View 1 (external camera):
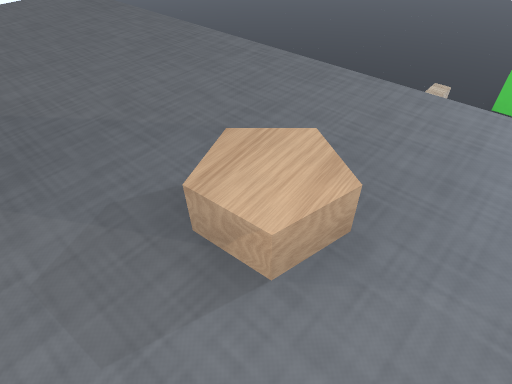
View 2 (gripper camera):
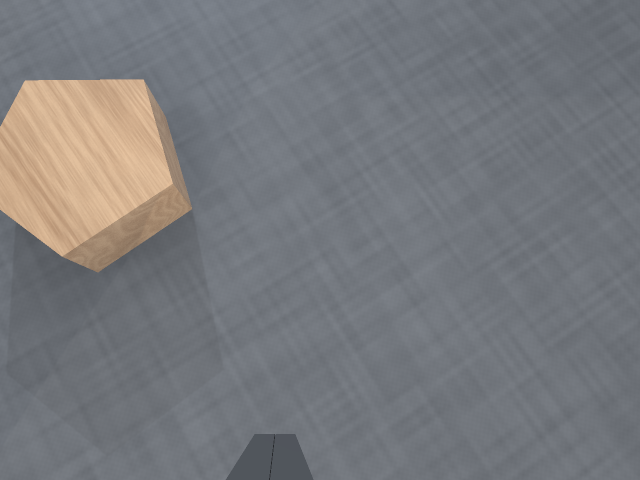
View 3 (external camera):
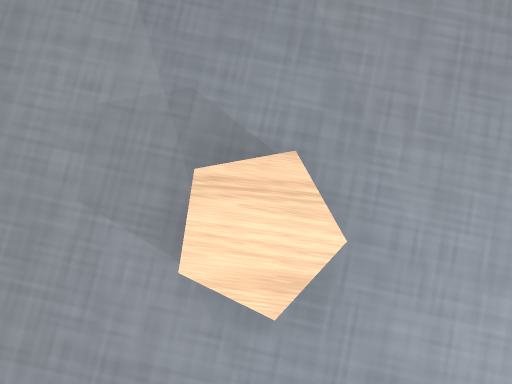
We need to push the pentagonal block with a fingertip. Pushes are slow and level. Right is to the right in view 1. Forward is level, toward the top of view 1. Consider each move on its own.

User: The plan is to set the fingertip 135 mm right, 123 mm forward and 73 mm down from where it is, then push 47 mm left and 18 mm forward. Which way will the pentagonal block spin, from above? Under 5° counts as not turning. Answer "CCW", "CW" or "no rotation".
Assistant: CCW

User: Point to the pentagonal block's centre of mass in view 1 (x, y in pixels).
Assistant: (271, 190)

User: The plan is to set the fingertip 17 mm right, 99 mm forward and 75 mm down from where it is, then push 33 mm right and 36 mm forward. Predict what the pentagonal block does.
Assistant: It slides, and turns clockwise by about 10° (seen from above).

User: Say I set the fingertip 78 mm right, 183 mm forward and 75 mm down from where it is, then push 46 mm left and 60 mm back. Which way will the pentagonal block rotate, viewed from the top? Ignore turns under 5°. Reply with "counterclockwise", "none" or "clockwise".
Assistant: counterclockwise

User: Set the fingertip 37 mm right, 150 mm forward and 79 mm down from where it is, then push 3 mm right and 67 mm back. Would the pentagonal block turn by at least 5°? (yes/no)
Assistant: yes
